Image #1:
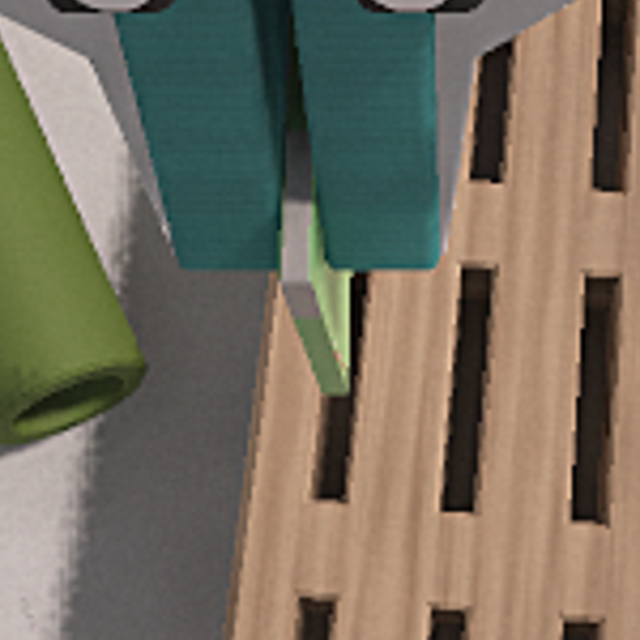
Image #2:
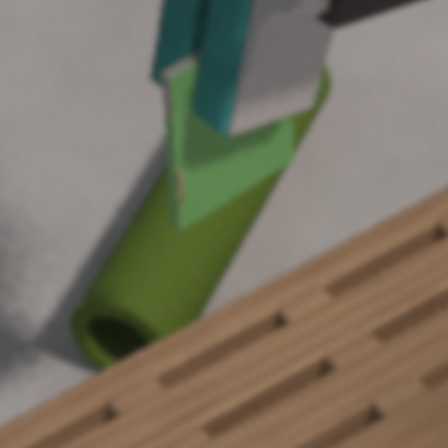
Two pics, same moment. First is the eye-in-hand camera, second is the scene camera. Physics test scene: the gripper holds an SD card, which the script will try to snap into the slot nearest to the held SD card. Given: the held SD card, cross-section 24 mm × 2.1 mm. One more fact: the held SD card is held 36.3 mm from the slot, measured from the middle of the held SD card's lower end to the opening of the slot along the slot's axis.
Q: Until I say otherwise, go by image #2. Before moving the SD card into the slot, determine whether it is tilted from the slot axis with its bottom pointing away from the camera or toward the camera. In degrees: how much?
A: 0°
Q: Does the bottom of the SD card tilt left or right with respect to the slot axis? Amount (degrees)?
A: 1° right
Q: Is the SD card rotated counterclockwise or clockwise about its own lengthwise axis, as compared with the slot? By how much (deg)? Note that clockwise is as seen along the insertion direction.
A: 5° counterclockwise
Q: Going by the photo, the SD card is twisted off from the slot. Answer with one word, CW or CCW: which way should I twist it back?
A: CW
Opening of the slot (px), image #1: (339, 375)
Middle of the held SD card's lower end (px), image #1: (338, 250)
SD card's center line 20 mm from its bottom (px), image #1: (317, 167)
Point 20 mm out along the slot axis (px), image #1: (324, 322)
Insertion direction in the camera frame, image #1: [0.00, 0.35, 0.94]
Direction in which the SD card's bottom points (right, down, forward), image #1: [0.01, 0.34, 0.94]
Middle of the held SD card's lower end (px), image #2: (233, 192)
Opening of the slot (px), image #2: (222, 347)
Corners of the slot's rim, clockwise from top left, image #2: (154, 375), (276, 308), (289, 320), (165, 387)
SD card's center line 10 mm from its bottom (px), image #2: (231, 146)
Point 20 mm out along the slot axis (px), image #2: (218, 262)
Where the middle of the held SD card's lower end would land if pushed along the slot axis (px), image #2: (238, 351)
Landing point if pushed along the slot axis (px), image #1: (363, 359)
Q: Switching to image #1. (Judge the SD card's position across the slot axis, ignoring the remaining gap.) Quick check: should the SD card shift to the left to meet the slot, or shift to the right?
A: It should shift to the left.
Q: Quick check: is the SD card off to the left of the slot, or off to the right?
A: It's off to the right.
